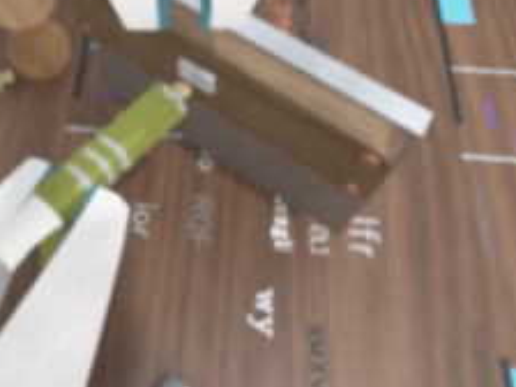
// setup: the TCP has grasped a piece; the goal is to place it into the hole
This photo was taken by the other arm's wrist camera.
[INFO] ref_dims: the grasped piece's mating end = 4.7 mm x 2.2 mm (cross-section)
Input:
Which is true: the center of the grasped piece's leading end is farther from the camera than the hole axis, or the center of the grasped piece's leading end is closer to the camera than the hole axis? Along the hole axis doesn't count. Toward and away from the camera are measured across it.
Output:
Closer
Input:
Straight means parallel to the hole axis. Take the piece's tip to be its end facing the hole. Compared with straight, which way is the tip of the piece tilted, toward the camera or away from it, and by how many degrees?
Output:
Away from the camera, 4°
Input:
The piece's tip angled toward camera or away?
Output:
away
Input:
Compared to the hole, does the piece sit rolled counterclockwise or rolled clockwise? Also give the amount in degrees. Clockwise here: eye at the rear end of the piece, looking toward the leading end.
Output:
Unclear from this view: probably between 9 deg counterclockwise and 73 deg counterclockwise. I'd look again from closer, or from another side.
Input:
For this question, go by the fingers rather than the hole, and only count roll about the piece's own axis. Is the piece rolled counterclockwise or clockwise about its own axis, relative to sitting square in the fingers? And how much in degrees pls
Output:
Unclear from this view: probably between 23 deg clockwise and 41 deg counterclockwise. I'd look again from closer, or from another side.
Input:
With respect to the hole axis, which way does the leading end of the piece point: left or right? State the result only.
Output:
Right
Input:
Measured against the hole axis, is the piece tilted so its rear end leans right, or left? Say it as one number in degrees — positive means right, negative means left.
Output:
-10
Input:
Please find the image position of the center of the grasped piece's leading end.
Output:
x=185, y=86
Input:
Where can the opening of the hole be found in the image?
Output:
x=195, y=77
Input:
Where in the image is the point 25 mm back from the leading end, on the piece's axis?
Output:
x=121, y=143
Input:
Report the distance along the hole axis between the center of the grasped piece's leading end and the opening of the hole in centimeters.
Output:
0.54 cm
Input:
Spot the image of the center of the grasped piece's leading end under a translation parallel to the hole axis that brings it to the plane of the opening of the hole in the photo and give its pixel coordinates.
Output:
x=195, y=72
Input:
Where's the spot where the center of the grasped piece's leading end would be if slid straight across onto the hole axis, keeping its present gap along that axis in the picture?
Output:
x=184, y=91
